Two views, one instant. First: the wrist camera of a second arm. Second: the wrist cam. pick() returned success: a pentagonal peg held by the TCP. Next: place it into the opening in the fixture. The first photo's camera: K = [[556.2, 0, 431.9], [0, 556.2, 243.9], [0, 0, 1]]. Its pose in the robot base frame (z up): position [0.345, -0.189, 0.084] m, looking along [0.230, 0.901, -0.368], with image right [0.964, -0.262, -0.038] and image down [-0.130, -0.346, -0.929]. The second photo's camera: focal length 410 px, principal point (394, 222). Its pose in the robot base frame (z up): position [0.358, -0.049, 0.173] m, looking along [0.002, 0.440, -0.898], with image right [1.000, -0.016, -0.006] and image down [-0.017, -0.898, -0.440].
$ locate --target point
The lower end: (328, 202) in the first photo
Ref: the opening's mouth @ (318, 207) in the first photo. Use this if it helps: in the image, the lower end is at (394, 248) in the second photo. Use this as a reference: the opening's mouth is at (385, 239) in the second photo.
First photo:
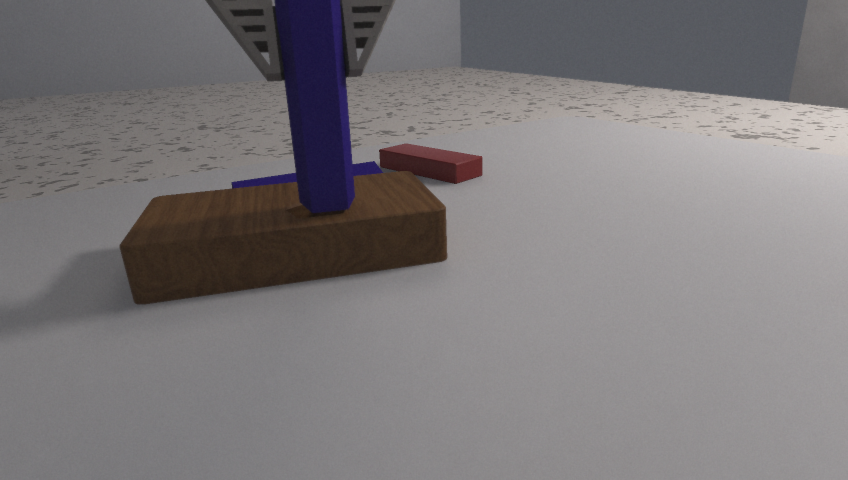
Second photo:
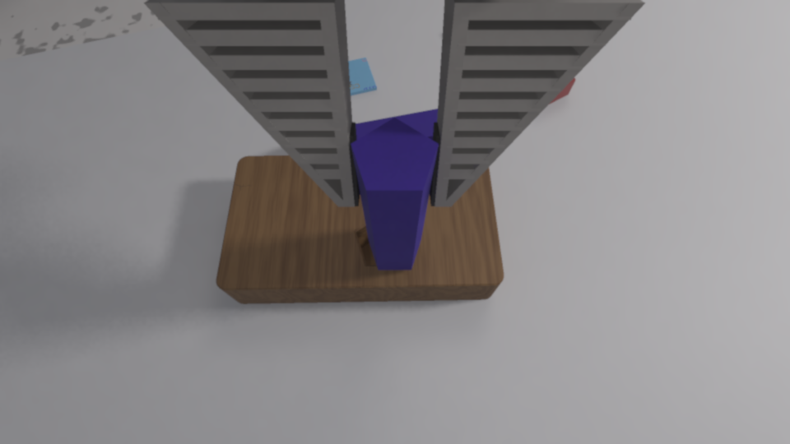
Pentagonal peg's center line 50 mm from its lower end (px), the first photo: (314, 62)
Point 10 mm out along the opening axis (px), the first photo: (315, 181)
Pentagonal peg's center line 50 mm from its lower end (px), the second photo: (394, 192)
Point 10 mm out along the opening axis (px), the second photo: (385, 229)
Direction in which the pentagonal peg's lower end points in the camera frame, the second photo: [0.00, 0.37, 0.93]
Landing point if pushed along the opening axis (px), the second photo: (394, 250)
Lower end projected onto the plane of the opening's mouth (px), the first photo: (329, 209)

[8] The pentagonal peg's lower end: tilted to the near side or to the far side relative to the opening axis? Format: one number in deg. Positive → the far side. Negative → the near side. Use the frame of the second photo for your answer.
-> 5

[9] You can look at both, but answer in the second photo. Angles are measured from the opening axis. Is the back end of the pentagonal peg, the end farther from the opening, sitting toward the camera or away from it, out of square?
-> Toward the camera

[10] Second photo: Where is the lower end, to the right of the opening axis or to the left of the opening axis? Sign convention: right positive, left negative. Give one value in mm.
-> 3.4

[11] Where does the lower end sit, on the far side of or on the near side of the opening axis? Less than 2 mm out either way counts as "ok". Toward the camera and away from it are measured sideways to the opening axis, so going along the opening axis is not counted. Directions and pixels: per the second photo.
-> Near side

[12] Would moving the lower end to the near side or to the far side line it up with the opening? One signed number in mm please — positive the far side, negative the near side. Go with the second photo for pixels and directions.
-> 5.0
